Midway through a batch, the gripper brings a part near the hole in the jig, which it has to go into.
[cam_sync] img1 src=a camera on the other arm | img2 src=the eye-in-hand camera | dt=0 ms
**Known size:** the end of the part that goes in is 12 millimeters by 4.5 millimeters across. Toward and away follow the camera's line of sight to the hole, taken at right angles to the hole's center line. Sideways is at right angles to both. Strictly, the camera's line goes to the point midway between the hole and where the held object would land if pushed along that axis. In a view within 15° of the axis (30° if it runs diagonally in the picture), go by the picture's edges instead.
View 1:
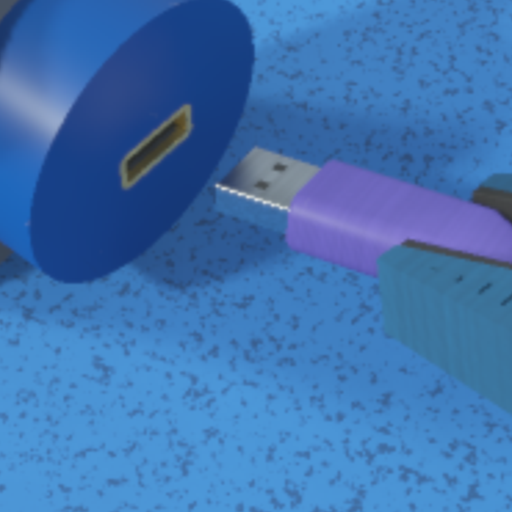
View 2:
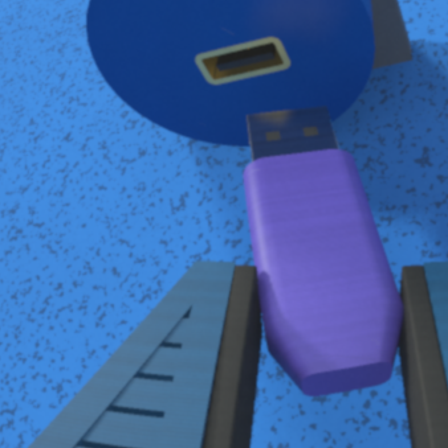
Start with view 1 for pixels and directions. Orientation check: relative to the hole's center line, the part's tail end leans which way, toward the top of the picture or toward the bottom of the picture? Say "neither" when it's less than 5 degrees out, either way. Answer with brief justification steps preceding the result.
Leading end at [234, 178]
30 mm back along its center line: [428, 241]
If it were straight, that would be at [402, 289]
The difference has a component of 53.9 px toward the top of the picture
At about 7.43 px/mm, that's 53.9 / 7.43 = 7.3 mm
Its tail end leans asin(7.3 / 30) = 14° that way, so its leading end points toward the bottom of the picture
So: up
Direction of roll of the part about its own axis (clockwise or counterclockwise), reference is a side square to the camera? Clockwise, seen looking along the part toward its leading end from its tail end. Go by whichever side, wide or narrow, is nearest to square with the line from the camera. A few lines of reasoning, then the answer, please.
Across its leading end, its midline runs from [233, 191] to [235, 164]
Square to the camera, that would run from [229, 193] to [239, 163]
So it's rolled about 36° counterclockwise
So: counterclockwise
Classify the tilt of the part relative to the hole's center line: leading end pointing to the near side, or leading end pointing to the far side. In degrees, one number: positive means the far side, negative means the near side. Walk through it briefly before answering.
If it were straight, the part would be seen about 65° from end-on
It's seen about 67° from end-on
Its tail end leans 67 - 65 = 2° to the far side, so its leading end points to the near side
So: -2
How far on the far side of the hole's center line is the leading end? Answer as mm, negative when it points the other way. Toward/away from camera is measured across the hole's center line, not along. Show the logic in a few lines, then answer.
View 1: leading end at [234, 178], hole at [156, 146]
View 2: leading end at [287, 121], hole at [242, 61]
Let g be the gap along the axis, d the offset away from view 1's camera, and s the offset downward in view 1
s ≈ -2.3 mm
In view 1 it looks 11.8 mm out along the axis: 0.88 g + 0.47 d = 11.8
In view 2 it looks 7.9 mm across the axis (right is positive): 0.86 d - 0.51 s = 7.9
Solving: g = 9.2 mm, d = 7.8 mm
So: +7.8
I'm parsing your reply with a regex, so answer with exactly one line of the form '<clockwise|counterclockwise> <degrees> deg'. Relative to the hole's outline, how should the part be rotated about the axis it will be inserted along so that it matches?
counterclockwise 18 deg
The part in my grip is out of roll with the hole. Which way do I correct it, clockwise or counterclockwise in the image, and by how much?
Counterclockwise, by 18°.
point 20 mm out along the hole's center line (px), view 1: [265, 218]
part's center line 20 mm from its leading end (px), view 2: [309, 219]
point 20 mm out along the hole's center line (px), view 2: [227, 162]
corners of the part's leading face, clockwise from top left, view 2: [245, 113], [326, 104], [327, 127], [248, 137]
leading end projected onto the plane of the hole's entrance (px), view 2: [290, 78]
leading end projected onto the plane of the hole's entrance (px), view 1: [186, 146]
